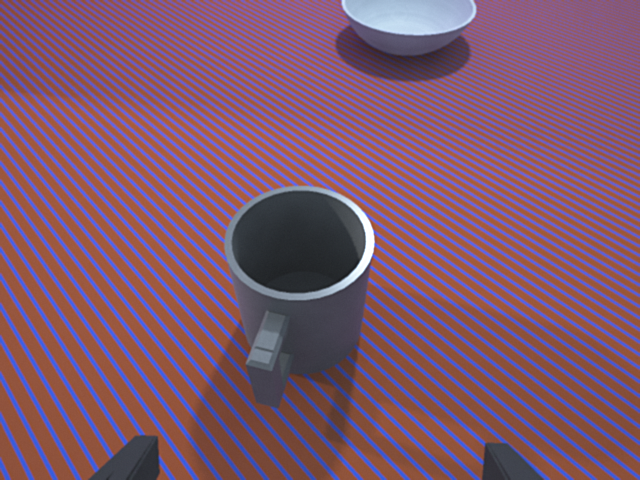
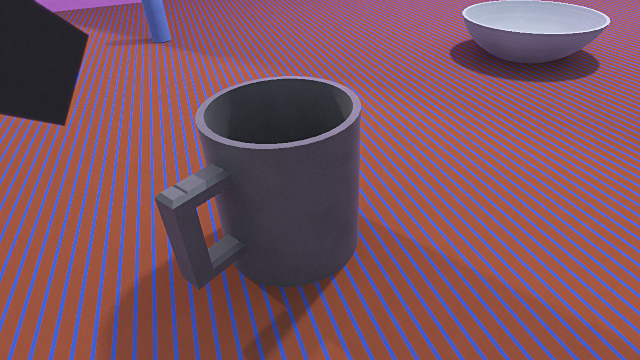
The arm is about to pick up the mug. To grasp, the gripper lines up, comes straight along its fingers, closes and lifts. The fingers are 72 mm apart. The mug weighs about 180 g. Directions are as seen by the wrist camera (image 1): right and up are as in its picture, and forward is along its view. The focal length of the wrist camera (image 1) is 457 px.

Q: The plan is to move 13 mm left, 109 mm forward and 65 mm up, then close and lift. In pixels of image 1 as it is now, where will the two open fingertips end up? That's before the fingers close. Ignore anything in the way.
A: (214, 202) and (371, 204)

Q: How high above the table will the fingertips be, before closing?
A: 101 mm

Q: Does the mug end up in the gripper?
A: No

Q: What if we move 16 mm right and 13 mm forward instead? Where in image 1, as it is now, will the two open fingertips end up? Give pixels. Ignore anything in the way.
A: (240, 429) and (527, 436)

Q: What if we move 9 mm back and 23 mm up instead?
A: (144, 361) and (501, 369)
